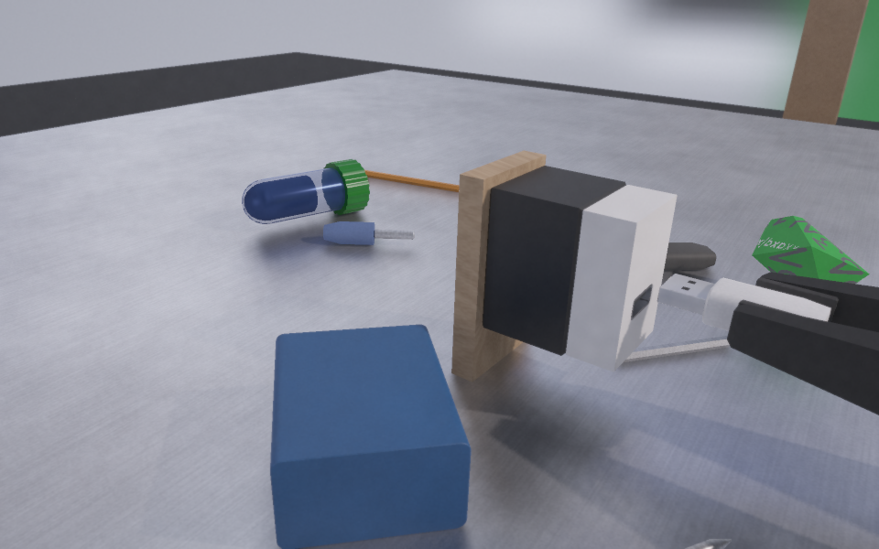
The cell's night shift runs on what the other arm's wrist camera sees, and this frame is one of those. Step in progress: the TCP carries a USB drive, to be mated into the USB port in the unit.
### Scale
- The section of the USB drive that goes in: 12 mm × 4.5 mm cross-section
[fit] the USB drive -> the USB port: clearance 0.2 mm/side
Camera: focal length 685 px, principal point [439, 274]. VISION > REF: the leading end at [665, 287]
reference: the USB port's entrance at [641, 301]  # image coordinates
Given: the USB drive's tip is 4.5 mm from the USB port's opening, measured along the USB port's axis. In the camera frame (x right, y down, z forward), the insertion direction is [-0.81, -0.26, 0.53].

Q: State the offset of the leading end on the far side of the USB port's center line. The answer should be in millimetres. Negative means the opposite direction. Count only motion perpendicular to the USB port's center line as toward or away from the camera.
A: 1.6
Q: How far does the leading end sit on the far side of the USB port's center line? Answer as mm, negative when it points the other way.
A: 1.6
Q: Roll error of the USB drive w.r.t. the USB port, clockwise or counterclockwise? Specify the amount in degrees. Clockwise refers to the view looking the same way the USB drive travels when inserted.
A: 1.5 degrees clockwise
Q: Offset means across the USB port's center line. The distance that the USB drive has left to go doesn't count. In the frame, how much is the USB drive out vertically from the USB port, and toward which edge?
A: 5.4 mm, toward the top edge
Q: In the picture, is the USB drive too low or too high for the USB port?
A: It's too high in the picture.
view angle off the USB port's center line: 74.5 degrees
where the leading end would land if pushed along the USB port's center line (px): [649, 282]
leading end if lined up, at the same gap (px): [658, 306]
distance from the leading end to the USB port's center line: 5.6 mm
